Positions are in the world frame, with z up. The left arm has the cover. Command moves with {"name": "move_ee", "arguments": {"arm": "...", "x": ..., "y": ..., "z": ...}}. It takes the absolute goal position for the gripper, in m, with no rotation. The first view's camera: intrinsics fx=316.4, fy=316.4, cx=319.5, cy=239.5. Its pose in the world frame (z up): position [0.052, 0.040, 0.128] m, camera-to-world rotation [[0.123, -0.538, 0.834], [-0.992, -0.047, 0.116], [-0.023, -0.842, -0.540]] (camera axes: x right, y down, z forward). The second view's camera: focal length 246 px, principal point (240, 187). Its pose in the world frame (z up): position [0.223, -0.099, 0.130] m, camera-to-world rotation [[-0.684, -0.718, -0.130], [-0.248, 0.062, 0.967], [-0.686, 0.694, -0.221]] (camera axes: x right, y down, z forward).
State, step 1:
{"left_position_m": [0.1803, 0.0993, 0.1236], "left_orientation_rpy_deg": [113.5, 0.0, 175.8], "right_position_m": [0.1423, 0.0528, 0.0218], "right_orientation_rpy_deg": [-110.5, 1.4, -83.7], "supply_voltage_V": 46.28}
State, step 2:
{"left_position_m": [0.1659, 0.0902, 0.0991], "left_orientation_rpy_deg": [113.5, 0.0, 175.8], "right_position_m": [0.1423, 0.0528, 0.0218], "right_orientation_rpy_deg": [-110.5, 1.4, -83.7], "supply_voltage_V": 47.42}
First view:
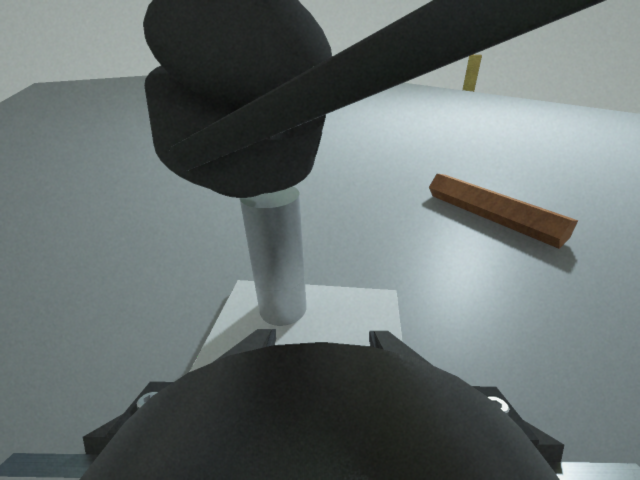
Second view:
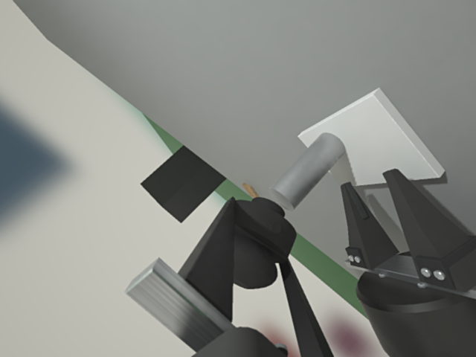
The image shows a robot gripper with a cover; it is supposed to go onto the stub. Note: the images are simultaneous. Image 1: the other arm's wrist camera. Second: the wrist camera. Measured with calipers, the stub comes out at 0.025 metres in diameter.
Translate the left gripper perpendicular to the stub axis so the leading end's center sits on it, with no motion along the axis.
{"name": "move_ee", "arguments": {"arm": "left", "x": 0.1664, "y": 0.0778, "z": 0.0991}}
